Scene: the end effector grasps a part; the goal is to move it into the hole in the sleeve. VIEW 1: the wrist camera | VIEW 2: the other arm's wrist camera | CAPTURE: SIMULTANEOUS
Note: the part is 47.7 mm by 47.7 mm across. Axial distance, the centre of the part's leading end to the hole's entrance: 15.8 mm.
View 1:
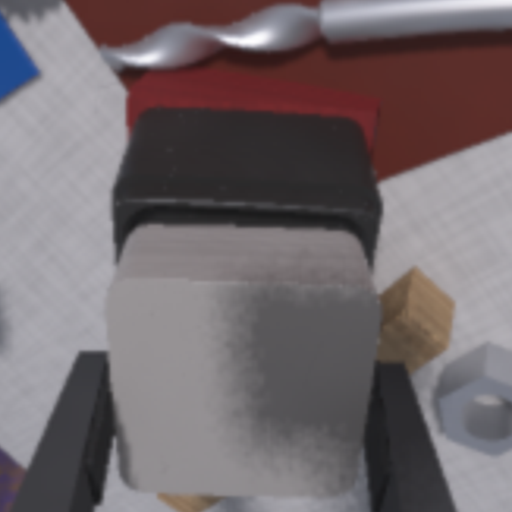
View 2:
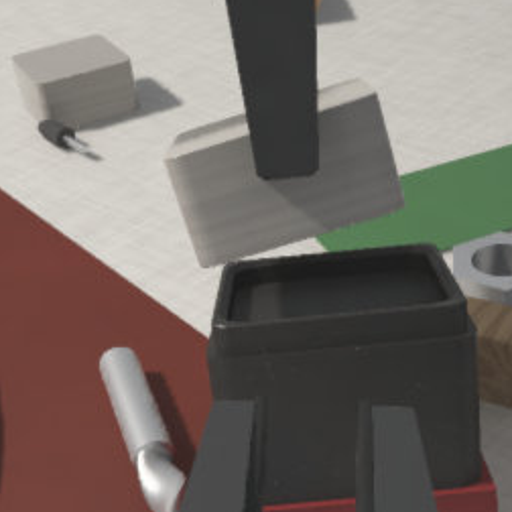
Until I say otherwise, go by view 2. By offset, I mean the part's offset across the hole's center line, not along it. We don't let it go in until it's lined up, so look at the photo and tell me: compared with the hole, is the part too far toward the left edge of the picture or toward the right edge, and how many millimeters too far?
Toward the left edge, 7 mm

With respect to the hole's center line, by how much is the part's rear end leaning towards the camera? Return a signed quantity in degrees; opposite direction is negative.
0

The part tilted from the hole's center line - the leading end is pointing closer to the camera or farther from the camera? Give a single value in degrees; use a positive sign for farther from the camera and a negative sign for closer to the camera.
0
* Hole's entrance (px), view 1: (241, 309)
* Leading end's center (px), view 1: (241, 332)
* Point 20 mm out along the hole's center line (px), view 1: (239, 369)
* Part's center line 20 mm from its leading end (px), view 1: (240, 385)
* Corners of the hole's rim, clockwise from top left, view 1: (127, 211), (365, 223), (335, 391), (138, 381)
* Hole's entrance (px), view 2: (333, 279)
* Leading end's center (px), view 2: (299, 218)
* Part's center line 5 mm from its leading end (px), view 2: (293, 198)
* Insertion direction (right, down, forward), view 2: [0.09, 0.92, 0.38]
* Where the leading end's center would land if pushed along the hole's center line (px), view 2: (305, 282)
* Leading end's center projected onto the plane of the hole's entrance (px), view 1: (243, 286)
